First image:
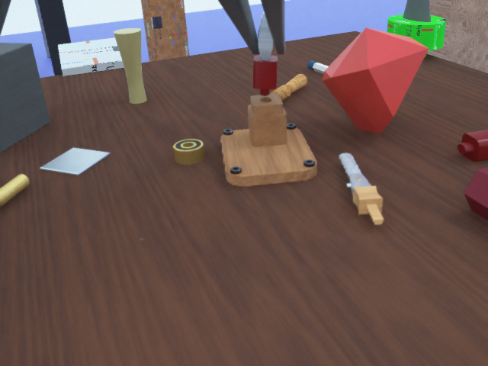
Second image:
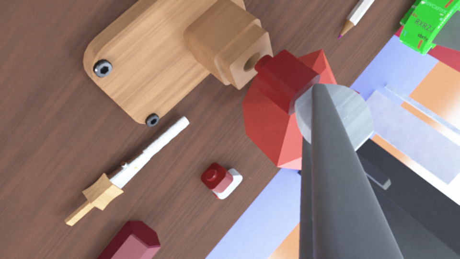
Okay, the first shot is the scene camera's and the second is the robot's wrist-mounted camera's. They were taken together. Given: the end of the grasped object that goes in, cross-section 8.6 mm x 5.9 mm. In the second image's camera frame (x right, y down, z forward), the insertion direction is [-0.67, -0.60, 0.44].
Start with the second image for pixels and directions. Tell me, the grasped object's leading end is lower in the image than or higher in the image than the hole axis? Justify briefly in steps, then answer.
Leading end at [261, 62], hole at [252, 62]
Gap along the axis ≈ 3.2 mm
Pushed straight in, it lands at [255, 57]
Its miss has a component of 5.4 px up in the image
Scale that way ≈ 2.59 px/mm
Offset = 5.4 / 2.59 = 2.1 mm
Answer: higher

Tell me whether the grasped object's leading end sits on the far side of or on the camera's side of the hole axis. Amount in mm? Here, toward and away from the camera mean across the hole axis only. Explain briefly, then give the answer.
The second image: leading end at [261, 62], hole at [252, 62]
The first image: leading end at [264, 93], hole at [266, 99]
Let g be the gap along the axis, d the offset away from the second image's camera, and s the offset downward in the second image
s ≈ -2.1 mm
In the second image it looks 2.8 mm out along the axis: 0.86 g + 0.51 d = 2.8
In the first image it looks -0.8 mm across the axis (right is positive): 0.89 d + 0.46 s = -0.8
Solving: g = 3.1 mm, d = 0.2 mm
Answer: far side, 0.2 mm

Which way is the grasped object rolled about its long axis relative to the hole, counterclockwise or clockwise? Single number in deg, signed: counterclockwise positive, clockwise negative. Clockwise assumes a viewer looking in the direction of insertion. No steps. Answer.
-9

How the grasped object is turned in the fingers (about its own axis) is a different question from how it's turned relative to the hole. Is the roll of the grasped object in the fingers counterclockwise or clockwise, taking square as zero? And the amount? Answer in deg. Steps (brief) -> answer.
Across its leading end, its midline runs from [254, 68] to [268, 56]
Square in the fingers, that would run from [254, 66] to [268, 57]
So it's rolled about 10° counterclockwise
Answer: counterclockwise, 10°

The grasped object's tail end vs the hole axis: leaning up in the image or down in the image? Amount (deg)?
down, 1°

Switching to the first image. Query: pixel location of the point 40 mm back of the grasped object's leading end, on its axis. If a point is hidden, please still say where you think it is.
[266, 27]

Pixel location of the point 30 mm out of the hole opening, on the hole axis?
[264, 51]

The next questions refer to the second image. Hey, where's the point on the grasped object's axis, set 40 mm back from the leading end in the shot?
[343, 126]

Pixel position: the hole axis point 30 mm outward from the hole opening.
[310, 106]

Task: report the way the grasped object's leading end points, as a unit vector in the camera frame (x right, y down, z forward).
[-0.68, -0.62, 0.38]

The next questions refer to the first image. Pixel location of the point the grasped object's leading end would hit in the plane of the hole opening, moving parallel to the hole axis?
[264, 98]
